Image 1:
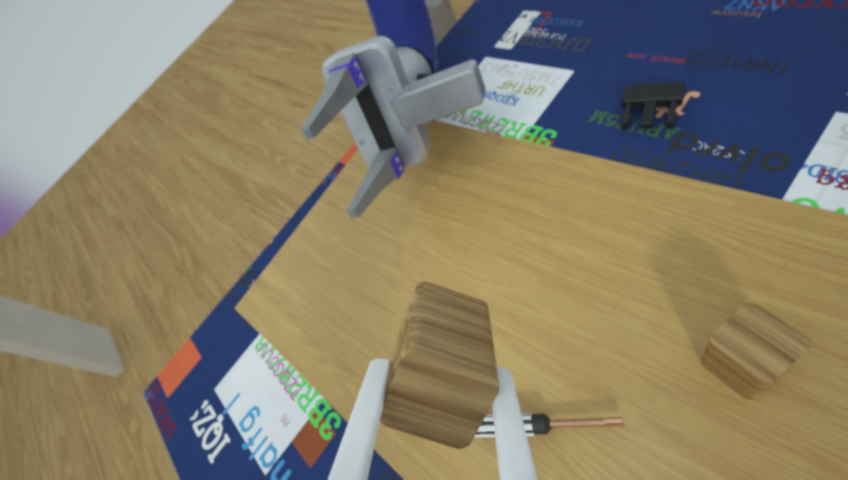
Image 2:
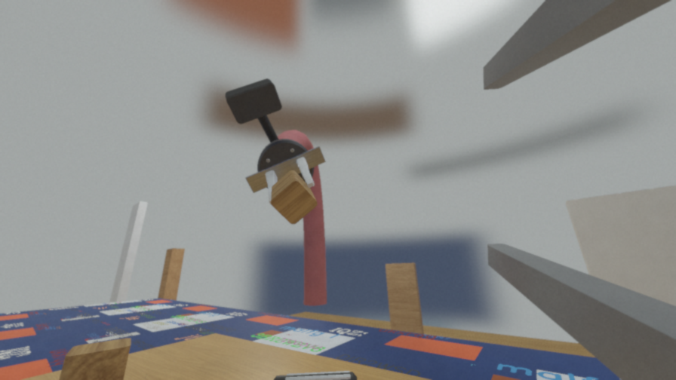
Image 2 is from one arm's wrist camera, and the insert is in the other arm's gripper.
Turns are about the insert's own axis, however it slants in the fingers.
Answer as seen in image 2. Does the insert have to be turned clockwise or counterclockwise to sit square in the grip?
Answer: Clockwise
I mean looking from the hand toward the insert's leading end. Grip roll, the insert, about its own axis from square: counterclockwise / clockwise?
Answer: Clockwise
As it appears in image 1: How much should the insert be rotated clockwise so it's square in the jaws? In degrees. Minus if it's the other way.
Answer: -17
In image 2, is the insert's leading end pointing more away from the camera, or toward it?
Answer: Toward
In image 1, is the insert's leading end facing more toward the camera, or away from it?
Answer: Away
